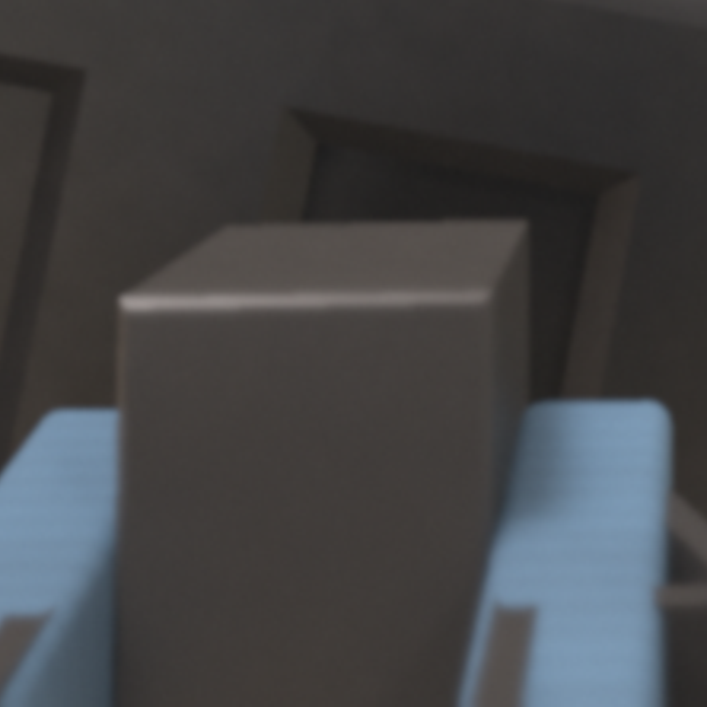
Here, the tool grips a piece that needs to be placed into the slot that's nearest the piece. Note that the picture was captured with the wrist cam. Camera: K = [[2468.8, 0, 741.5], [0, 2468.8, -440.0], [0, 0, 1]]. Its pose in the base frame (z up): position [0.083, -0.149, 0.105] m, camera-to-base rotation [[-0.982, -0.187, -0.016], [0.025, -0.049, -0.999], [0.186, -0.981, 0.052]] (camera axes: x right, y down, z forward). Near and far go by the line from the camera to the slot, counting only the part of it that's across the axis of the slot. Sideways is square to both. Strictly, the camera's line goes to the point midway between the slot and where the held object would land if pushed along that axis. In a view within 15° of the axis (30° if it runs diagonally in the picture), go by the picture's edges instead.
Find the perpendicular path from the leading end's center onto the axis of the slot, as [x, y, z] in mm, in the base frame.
[-0.4, 0.0, 0.1]
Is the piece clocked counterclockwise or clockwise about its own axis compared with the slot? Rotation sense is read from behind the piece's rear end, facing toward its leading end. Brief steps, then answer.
Across its leading end, its midline runs from [225, 473] to [529, 467]
Matched to the slot, that would run from [229, 442] to [526, 499]
So it's rolled about 11° counterclockwise
Answer: Counterclockwise
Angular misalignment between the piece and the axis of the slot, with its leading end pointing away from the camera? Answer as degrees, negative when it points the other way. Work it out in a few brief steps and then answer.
Leading end at [377, 470]
20 mm back along its center line: [317, 578]
If it were straight, that would be at [317, 627]
The difference has a component of 44.8 px toward the camera
At about 25.01 px/mm, that's 44.8 / 25.01 = 1.8 mm
Its rear end leans asin(1.8 / 20) = 5° that way, so its leading end points away from the camera
Answer: +5
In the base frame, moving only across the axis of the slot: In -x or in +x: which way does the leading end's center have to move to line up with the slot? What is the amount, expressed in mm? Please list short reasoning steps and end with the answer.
Move right ≈ 0.4 mm, along [-0.99, 0.00, -0.17]
Move away from the camera ≈ -0.1 mm, along [0.17, 0.00, -0.99]
x: 0.4 × -0.99 + -0.1 × 0.17 = -0.4 mm
Answer: -x, 0.4 mm
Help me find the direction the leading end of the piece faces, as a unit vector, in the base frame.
[-0.02, -1.00, -0.09]
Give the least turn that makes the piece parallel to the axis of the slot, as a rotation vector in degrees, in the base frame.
[-5, 0, 1]
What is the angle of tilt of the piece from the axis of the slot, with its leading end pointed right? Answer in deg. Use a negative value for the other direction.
+2
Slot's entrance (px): [410, 404]
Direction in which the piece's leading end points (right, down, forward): [-0.02, 0.14, 0.99]
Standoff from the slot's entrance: 11.3 mm
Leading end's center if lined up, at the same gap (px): [385, 471]
